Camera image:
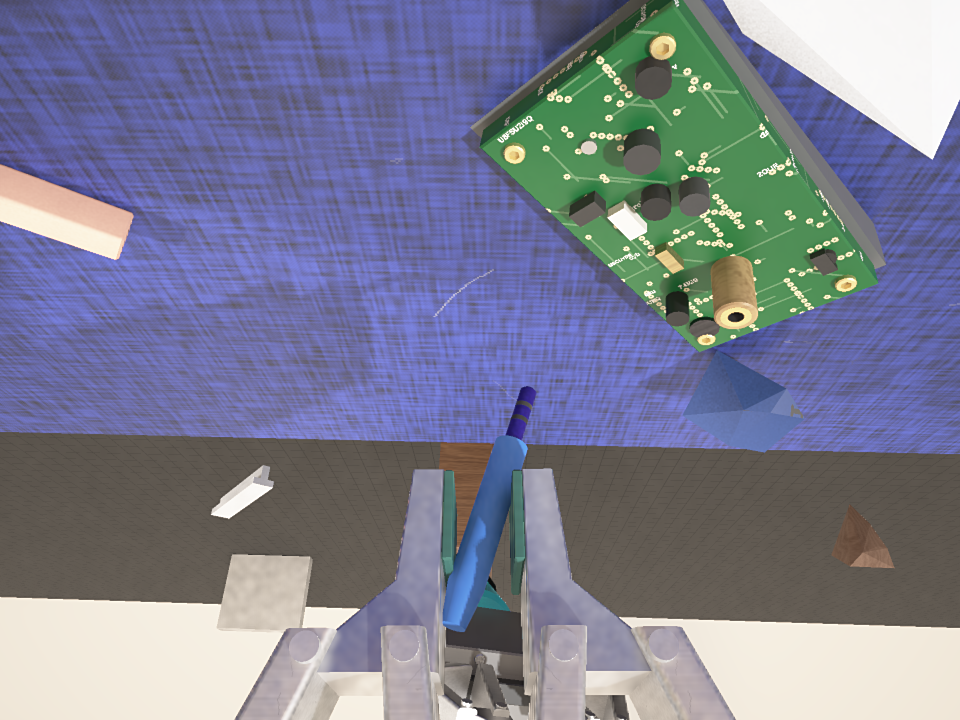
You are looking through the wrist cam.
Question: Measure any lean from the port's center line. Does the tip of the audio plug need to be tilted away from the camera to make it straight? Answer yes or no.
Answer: no

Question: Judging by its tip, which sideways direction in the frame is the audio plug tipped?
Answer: Right

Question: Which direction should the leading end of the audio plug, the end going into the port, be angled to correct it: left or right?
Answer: left

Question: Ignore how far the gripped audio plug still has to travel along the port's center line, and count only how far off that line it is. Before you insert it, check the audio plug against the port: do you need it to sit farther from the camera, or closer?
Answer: Farther

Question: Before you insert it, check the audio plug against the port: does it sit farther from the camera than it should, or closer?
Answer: Closer

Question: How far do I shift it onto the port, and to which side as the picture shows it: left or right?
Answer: 44.2 mm to the right

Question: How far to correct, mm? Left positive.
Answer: -44.2 mm

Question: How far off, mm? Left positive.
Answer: 44.2 mm
